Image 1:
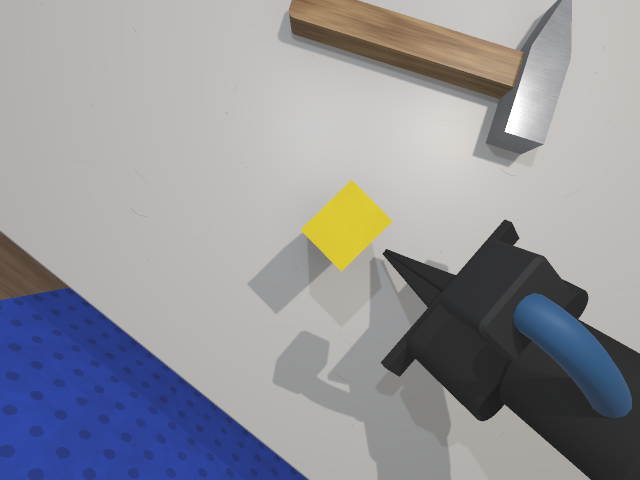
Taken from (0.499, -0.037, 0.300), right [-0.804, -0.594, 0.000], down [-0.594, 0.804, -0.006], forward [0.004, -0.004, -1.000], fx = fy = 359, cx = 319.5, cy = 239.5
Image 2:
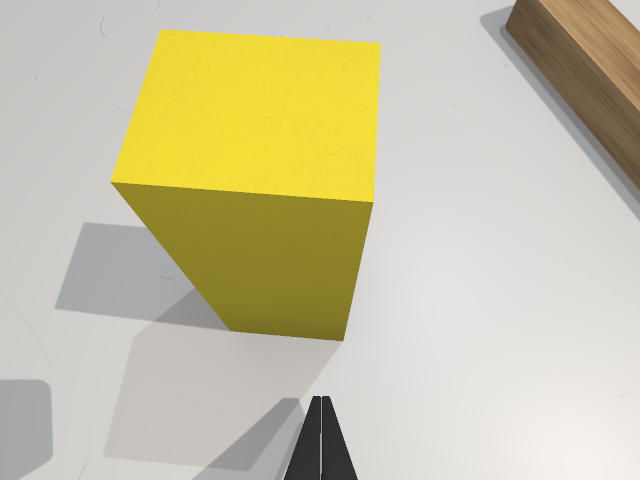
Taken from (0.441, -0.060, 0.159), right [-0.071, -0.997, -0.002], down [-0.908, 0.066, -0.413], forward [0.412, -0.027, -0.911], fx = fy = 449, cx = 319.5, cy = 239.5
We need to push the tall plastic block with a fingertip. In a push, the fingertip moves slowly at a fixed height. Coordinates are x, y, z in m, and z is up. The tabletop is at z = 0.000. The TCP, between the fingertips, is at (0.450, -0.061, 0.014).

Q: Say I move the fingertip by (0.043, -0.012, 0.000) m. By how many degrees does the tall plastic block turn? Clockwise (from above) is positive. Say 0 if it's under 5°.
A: -39
